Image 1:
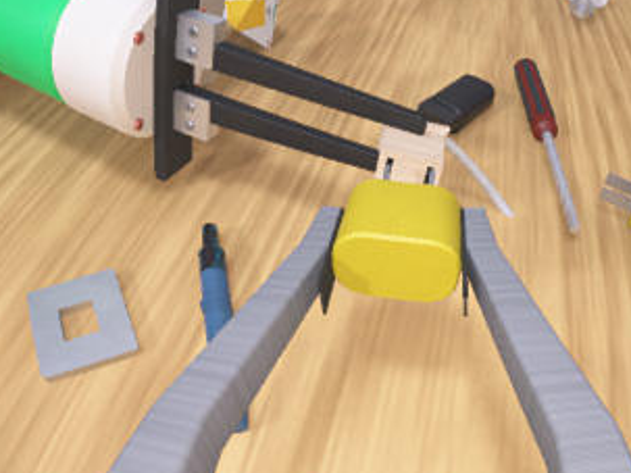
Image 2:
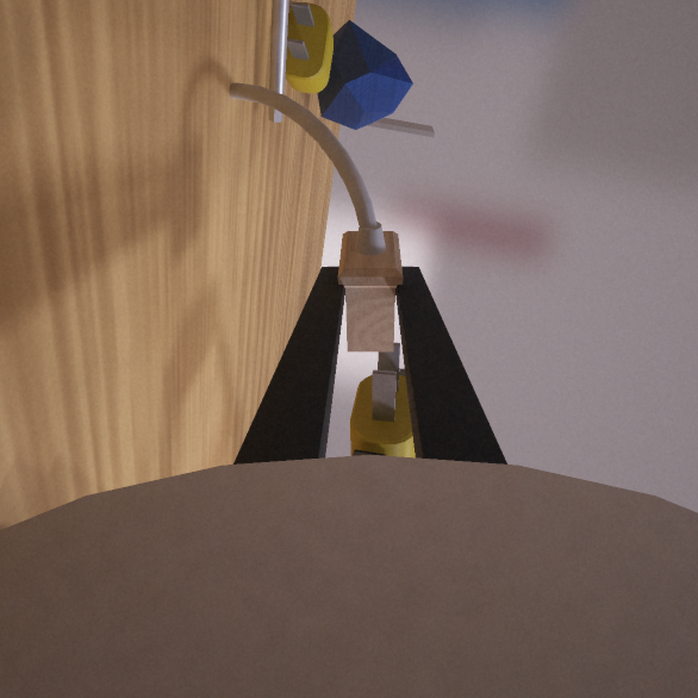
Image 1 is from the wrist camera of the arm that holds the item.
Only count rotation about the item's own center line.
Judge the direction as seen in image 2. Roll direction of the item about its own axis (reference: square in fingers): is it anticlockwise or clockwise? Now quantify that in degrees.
Anticlockwise, 6°
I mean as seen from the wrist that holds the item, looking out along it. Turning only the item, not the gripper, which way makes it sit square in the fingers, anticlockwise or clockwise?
Anticlockwise
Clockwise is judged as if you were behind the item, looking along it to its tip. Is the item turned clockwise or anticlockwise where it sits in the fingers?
Clockwise
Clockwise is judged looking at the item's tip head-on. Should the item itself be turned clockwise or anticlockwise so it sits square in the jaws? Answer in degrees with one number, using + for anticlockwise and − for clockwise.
-6
